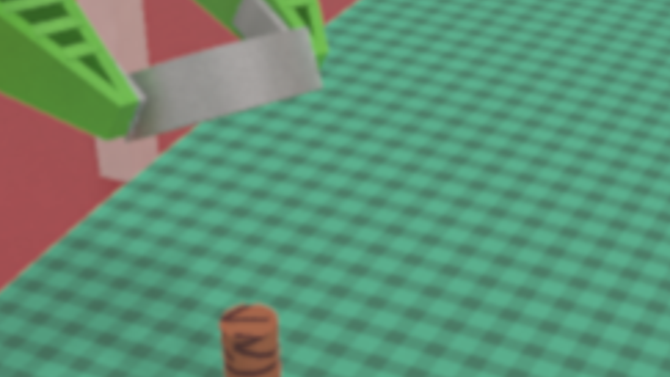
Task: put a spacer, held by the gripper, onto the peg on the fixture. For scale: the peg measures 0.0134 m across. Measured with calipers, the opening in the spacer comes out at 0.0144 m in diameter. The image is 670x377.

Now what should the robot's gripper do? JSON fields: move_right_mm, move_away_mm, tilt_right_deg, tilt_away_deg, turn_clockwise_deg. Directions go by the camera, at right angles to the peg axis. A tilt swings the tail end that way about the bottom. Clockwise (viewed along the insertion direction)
{"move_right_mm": 1.8, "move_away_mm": -2.7, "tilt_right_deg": 11, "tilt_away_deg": -28, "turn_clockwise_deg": 0}
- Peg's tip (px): (248, 321)
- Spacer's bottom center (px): (223, 115)
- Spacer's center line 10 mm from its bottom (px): (211, 69)
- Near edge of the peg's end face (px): (250, 338)
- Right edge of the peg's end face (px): (277, 318)
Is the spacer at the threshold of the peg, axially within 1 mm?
No
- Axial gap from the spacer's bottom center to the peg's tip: 52.5 mm
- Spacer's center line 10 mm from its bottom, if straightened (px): (220, 72)
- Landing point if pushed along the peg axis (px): (239, 314)
